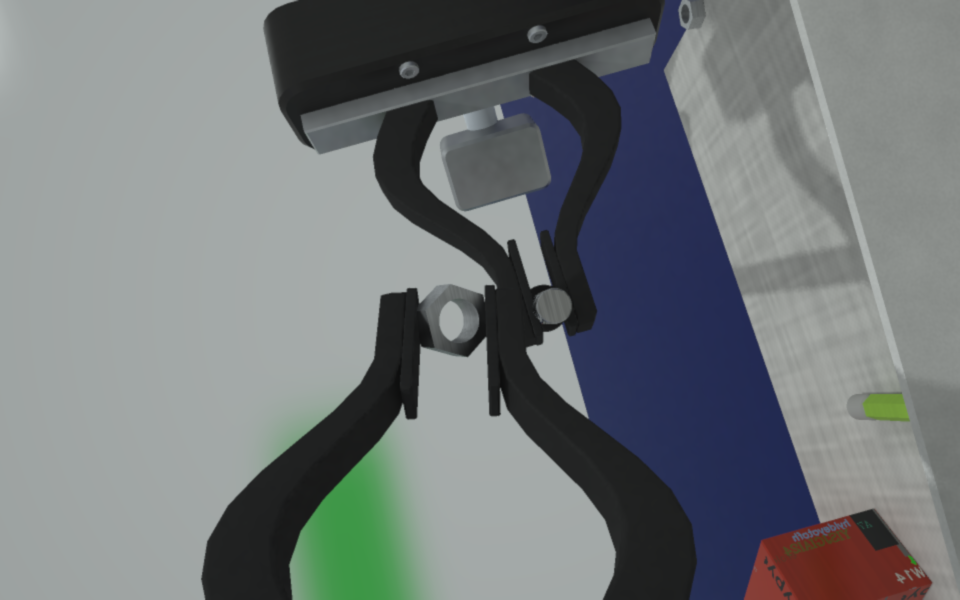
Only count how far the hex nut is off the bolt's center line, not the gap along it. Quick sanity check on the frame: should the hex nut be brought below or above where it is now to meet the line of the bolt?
Above
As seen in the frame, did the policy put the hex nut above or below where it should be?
Below
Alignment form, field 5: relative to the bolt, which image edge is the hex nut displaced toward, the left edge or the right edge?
Left edge
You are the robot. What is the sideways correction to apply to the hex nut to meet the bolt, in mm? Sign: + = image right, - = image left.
+23.2 mm
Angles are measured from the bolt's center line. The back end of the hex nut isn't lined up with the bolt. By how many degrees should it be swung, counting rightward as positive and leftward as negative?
-28.4°
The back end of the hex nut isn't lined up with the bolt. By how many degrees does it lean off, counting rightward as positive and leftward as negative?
+28.4°
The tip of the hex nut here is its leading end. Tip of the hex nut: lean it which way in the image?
Right
